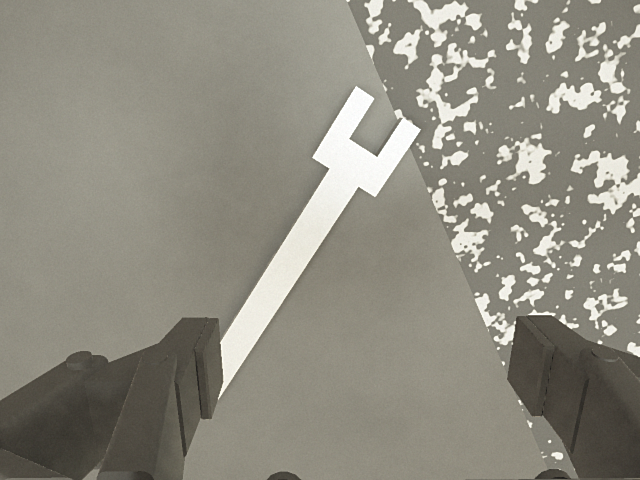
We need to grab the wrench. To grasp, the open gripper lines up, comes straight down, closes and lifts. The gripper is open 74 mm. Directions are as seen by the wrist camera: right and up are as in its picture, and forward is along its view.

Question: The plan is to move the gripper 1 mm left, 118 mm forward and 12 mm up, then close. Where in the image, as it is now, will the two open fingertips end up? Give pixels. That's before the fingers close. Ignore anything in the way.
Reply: (270, 271) and (412, 270)

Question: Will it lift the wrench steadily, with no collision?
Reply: No.
